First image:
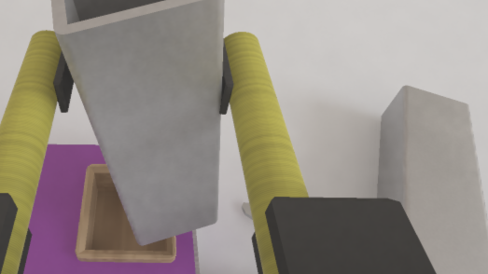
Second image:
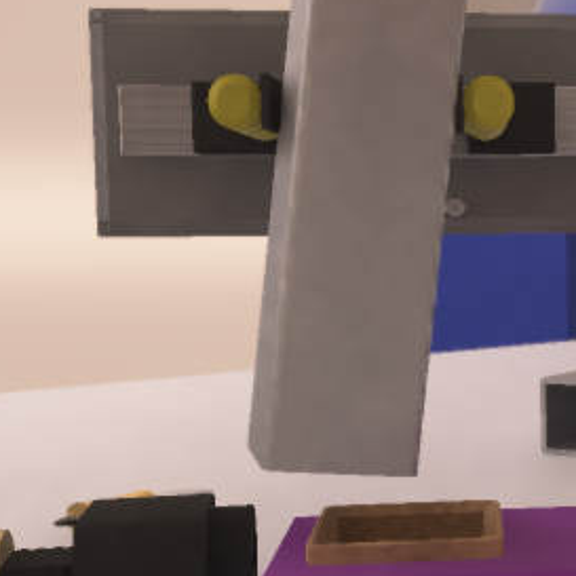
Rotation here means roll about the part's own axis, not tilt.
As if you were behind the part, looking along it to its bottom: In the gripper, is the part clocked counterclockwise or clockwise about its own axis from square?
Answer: counterclockwise
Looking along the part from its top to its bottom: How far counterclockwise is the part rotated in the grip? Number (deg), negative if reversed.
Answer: +14
